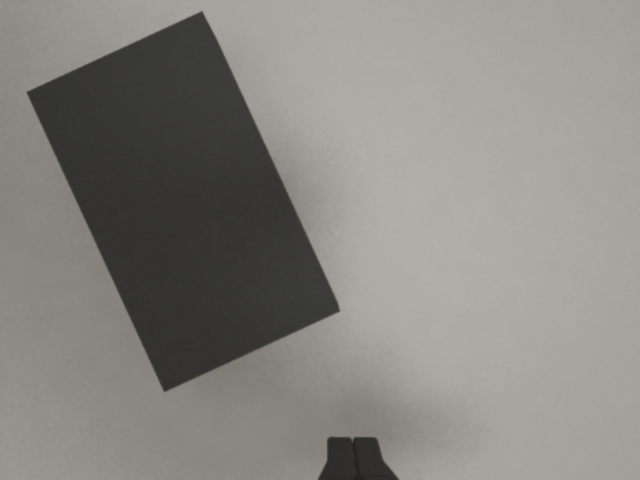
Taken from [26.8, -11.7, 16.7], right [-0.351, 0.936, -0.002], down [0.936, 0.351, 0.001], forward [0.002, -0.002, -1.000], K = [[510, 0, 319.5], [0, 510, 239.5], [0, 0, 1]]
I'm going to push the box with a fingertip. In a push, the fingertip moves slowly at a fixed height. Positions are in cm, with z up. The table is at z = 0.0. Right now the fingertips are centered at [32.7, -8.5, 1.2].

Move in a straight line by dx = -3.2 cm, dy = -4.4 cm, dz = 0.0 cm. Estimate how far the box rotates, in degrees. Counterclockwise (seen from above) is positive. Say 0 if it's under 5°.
0
